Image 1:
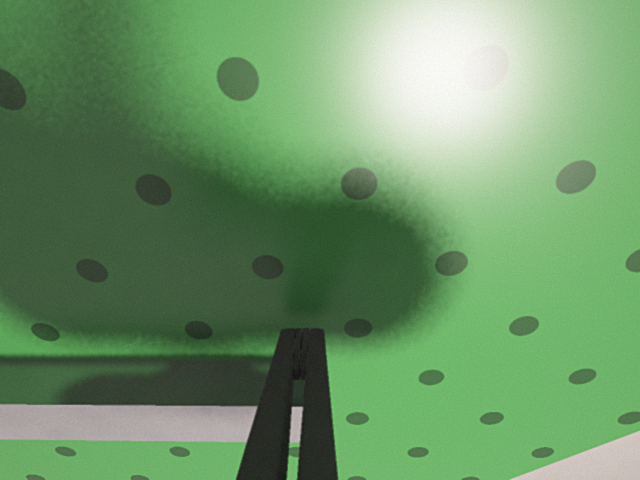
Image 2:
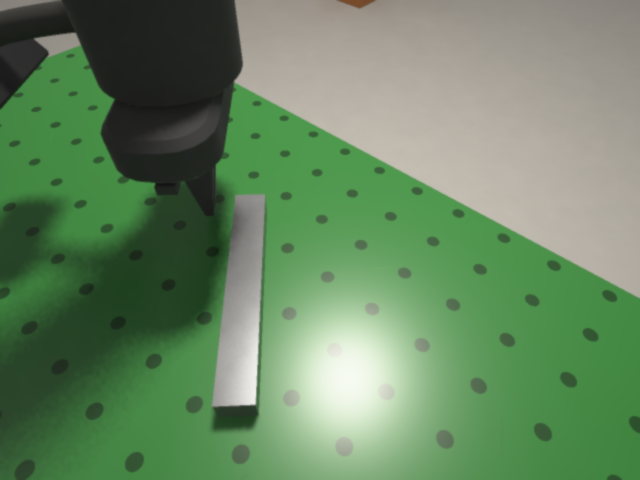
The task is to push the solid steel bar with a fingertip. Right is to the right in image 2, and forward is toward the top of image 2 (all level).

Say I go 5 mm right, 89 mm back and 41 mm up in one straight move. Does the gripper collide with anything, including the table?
No.
